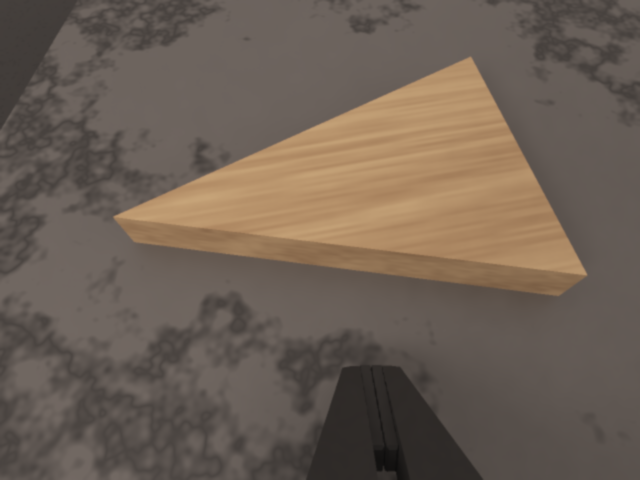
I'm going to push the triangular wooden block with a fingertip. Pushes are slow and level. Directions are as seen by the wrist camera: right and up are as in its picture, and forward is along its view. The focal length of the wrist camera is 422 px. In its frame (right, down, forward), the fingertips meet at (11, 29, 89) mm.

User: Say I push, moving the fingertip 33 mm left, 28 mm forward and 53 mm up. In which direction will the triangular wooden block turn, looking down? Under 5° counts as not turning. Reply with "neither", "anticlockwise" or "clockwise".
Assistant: clockwise

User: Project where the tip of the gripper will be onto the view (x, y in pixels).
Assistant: (241, 152)

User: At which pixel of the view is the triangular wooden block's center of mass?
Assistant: (388, 185)

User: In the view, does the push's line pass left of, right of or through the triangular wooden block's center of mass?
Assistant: Left of it
